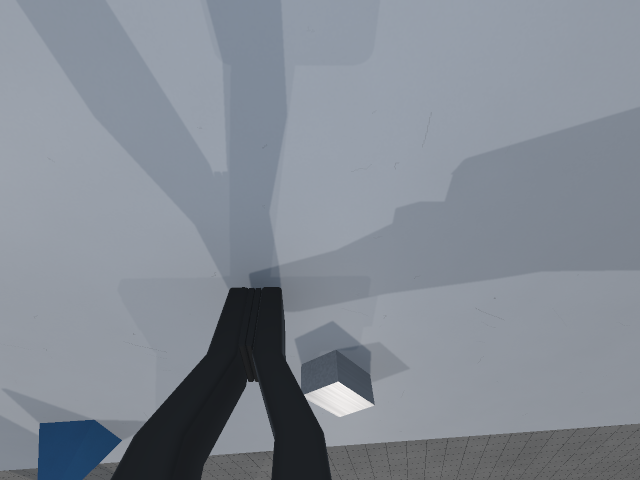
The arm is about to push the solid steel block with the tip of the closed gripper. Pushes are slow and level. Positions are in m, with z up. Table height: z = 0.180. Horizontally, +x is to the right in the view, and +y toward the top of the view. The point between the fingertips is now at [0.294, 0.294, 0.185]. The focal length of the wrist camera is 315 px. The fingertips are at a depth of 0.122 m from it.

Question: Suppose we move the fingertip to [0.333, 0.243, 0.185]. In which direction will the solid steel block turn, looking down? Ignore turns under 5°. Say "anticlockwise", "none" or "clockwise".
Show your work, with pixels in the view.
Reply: The push goes from [258, 307] to [350, 371].
In the view, it goes mostly right.
The center of mass is at [337, 384]. Projected to the push's height, it's at [337, 379].
The push's line passes above the center of mass.
Pushing right, above the center of mass, turns it clockwise.
Answer: clockwise
